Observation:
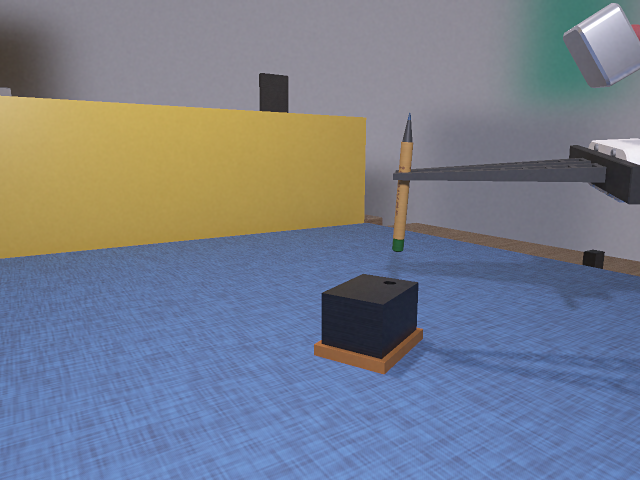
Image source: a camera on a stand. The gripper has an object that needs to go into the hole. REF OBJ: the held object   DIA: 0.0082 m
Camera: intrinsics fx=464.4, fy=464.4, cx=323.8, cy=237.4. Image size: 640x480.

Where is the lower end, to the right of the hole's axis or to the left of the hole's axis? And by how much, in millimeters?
right, 5 mm
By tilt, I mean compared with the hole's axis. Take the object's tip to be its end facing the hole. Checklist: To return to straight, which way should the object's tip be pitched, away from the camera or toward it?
The tip should be pitched 3° toward the camera.
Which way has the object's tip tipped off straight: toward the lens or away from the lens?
Away from the lens, by 3°.
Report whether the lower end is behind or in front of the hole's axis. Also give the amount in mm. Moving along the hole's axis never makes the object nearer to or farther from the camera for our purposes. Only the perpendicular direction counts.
Unclear from this view: somewhere between 8 mm in front and 4 mm behind. A closer look or another angle would help.
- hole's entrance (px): [389, 282]
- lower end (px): [397, 251]
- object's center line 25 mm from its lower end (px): [400, 217]
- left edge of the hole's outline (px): [383, 282]
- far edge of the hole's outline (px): [389, 281]
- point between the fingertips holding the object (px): [394, 174]
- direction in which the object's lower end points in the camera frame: [-0.05, 0.97, 0.24]
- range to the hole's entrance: 34.6 cm
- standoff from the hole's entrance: 24 mm
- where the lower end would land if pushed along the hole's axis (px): [396, 283]
